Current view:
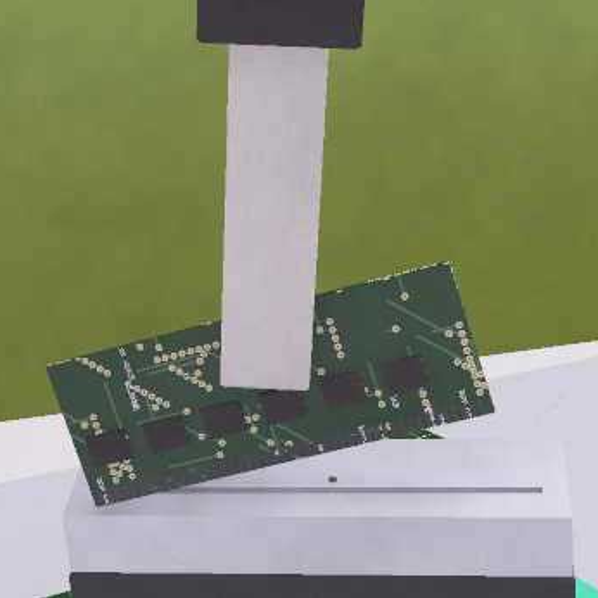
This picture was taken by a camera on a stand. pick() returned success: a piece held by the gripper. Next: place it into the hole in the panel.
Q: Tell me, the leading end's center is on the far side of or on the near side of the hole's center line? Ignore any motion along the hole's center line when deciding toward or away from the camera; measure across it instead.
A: near side
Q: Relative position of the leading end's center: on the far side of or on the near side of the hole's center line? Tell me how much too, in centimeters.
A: near side, 0.41 cm
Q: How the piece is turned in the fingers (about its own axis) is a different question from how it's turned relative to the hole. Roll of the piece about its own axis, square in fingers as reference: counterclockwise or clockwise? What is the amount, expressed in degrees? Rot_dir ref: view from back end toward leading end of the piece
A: clockwise, 1°
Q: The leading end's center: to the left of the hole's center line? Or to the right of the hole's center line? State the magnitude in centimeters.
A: left, 0.87 cm
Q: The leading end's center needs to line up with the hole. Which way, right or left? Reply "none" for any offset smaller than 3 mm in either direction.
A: right
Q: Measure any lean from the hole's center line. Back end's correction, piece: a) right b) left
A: a
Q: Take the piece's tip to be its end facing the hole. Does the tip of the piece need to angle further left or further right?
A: Further left
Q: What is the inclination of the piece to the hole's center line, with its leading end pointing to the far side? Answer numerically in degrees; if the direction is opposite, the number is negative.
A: -10
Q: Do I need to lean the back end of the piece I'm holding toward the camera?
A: Yes.
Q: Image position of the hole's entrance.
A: (331, 490)
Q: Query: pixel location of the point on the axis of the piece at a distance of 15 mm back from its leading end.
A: (270, 400)
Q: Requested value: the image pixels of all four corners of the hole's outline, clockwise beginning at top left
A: (137, 487), (534, 487), (535, 493), (135, 492)
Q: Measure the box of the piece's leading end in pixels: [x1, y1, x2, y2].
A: [106, 412, 484, 505]
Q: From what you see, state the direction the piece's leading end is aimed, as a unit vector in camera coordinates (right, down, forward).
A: [0.31, 0.93, 0.18]
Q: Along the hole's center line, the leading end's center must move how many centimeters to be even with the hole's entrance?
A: 1.15 cm
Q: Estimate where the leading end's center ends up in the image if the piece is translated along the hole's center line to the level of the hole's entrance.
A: (294, 503)
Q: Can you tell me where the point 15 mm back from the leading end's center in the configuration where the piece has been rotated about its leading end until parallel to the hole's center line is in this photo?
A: (285, 402)
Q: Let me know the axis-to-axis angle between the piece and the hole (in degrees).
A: 16°
